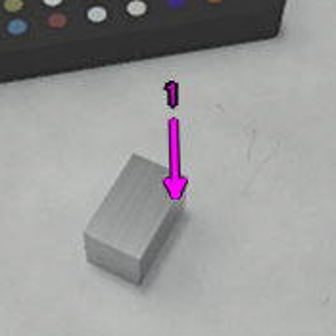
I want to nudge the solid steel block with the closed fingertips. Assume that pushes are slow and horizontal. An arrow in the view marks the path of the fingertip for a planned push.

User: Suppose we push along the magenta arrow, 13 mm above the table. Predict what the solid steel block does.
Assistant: It slides, and turns clockwise by about 20° (seen from above).
